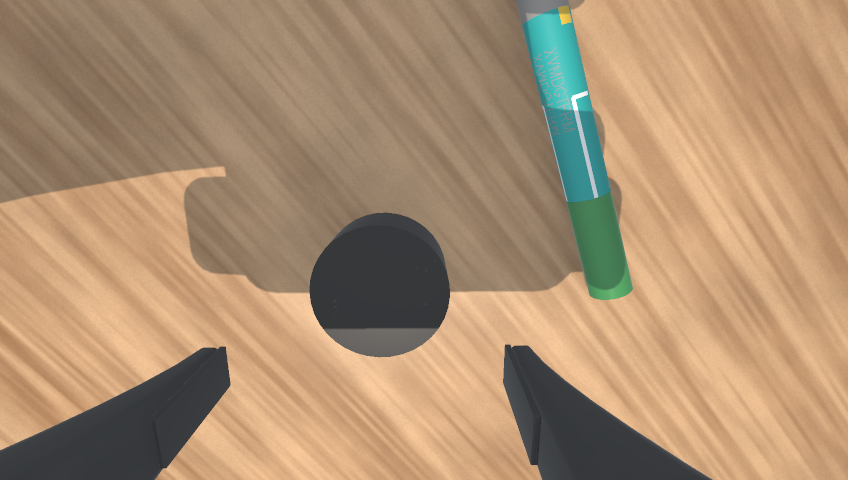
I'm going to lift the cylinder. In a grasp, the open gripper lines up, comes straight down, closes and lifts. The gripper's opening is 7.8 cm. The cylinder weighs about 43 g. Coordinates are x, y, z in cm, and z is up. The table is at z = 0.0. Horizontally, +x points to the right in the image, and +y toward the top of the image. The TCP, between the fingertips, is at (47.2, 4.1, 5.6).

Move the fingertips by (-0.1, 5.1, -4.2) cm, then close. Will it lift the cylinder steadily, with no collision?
No

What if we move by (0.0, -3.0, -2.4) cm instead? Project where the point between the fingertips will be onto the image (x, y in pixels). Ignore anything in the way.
(377, 404)

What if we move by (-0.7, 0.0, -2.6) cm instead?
(356, 325)
